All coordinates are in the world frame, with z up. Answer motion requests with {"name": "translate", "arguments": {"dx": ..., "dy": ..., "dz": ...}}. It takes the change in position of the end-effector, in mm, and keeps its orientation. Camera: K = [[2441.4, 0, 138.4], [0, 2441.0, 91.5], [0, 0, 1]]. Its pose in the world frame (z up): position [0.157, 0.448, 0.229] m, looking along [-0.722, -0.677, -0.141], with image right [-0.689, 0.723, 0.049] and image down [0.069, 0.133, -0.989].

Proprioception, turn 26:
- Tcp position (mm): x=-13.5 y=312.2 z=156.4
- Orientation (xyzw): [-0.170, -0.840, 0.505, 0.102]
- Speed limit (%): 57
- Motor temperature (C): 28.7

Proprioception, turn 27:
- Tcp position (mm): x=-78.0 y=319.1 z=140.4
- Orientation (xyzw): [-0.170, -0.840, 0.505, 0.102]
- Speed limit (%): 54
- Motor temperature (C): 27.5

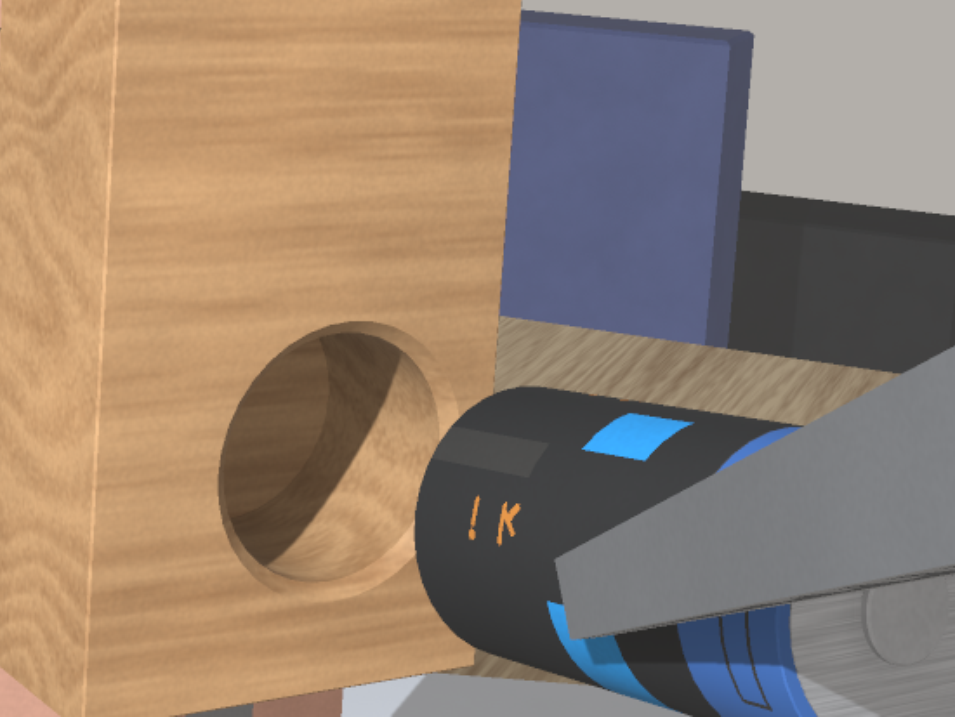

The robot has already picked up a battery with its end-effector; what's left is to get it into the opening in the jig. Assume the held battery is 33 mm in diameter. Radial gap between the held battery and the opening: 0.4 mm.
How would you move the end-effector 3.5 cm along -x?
{"name": "translate", "arguments": {"dx": -35.0, "dy": 0.0, "dz": 0.0}}

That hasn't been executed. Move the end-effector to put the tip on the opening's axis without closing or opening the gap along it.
{"name": "translate", "arguments": {"dx": 8.2, "dy": -2.6, "dz": 0.5}}
